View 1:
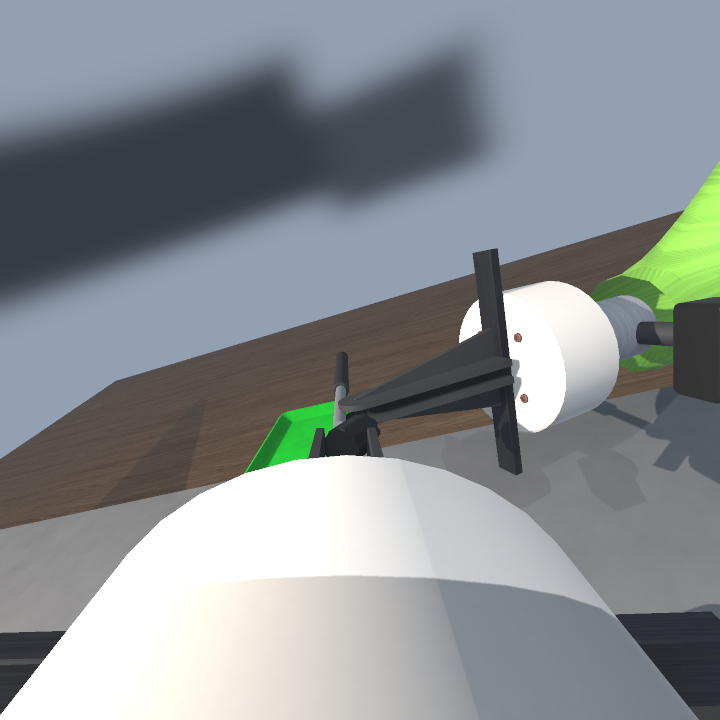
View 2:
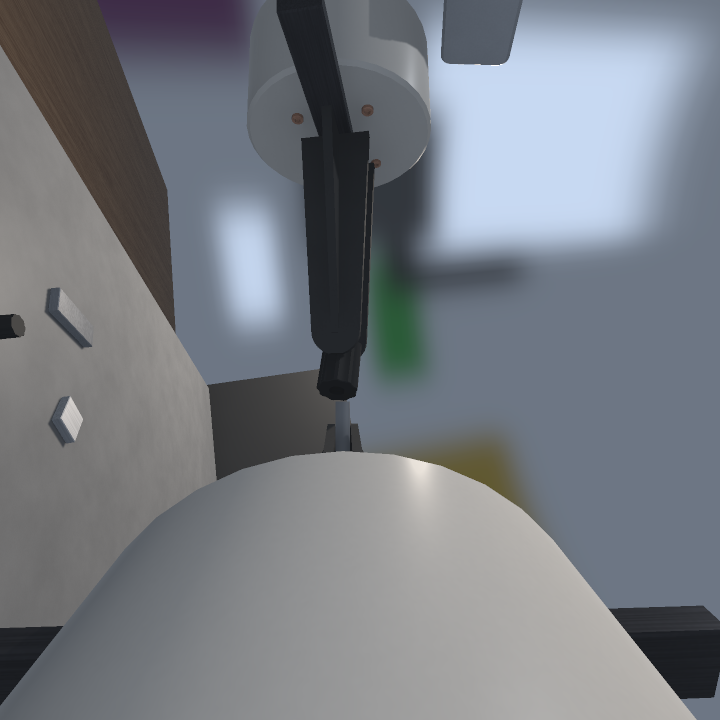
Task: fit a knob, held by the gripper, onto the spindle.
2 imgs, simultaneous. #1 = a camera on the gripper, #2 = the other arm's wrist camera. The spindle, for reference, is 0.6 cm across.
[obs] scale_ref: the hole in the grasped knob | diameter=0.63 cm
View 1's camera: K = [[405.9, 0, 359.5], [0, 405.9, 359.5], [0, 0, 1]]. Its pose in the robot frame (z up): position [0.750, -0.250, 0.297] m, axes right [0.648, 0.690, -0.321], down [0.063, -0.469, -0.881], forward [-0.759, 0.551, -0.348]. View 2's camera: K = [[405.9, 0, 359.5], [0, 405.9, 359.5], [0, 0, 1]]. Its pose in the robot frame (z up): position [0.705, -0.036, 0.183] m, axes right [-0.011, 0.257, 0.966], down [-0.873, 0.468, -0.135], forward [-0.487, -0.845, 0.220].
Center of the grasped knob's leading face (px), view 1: (363, 430)
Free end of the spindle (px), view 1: (339, 427)
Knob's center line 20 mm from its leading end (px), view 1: (342, 446)
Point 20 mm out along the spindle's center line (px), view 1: (338, 445)
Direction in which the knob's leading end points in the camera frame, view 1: [0.42, -0.15, 0.90]
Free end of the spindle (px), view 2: (342, 401)
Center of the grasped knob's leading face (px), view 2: (336, 390)
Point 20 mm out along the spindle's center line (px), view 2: (342, 354)
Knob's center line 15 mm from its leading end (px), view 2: (340, 359)
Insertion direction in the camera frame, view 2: [0.01, 0.99, -0.17]
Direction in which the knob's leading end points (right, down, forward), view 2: [-0.08, 0.81, -0.59]
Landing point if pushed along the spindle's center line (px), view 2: (337, 400)
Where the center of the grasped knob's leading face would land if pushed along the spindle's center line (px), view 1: (363, 427)
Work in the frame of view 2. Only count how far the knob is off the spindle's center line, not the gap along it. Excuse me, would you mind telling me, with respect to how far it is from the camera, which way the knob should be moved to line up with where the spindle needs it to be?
Farther from the camera
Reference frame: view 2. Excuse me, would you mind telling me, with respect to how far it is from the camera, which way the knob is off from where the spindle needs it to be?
Too near the camera
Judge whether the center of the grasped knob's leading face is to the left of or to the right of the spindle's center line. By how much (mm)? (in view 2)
Left, 2 mm
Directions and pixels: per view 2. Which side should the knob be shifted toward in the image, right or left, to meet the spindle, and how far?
Right, 2 mm
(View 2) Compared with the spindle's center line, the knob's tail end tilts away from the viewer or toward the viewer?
Away
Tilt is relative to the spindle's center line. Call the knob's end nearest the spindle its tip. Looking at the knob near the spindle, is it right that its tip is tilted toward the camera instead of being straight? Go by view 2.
Yes
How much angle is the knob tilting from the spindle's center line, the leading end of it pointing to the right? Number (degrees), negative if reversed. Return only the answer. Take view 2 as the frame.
-6.2
